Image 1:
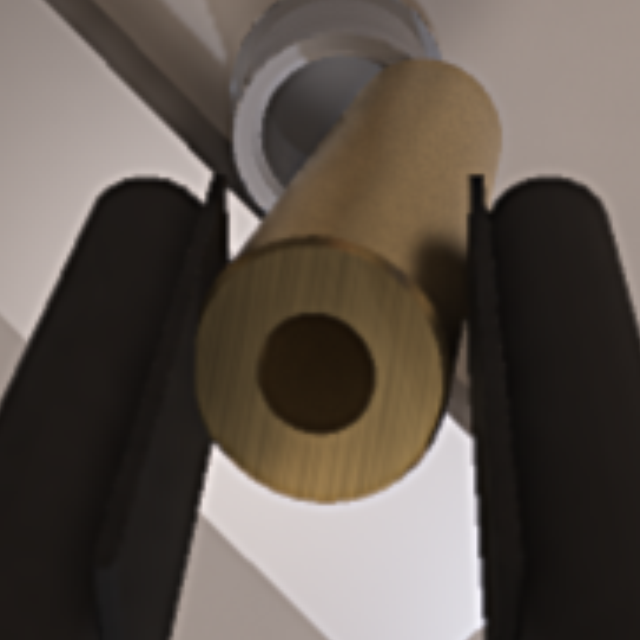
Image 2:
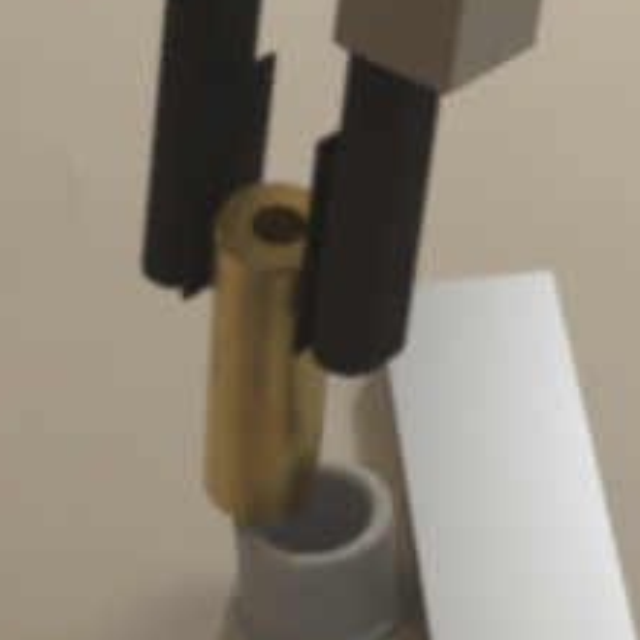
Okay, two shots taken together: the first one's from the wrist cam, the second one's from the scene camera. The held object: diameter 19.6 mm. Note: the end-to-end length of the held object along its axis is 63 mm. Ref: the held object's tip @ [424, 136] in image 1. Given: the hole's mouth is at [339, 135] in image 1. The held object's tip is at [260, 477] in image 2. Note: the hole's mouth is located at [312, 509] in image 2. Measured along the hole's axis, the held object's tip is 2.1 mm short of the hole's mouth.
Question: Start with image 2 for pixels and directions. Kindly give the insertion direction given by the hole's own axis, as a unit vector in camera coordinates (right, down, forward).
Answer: [0.04, 0.79, 0.61]

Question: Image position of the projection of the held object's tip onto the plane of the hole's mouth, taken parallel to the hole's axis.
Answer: [261, 487]

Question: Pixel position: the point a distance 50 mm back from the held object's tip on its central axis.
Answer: [274, 279]

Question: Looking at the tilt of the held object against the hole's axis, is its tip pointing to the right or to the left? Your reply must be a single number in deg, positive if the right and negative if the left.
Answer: -6

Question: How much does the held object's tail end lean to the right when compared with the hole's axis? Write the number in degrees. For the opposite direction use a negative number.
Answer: 6

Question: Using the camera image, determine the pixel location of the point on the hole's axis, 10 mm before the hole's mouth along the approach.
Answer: [308, 464]

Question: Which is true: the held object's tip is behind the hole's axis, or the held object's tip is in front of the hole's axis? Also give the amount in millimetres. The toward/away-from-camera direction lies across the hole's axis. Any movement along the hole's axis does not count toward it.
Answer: behind, 7 mm

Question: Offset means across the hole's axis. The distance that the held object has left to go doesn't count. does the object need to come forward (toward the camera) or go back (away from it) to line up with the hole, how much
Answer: forward, 7 mm

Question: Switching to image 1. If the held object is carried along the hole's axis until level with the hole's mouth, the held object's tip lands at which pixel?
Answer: [423, 130]

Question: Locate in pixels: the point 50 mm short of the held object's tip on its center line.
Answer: [348, 301]

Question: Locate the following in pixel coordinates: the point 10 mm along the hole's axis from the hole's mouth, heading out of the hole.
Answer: [339, 164]

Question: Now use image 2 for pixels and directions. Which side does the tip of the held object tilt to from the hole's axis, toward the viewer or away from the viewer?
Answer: away
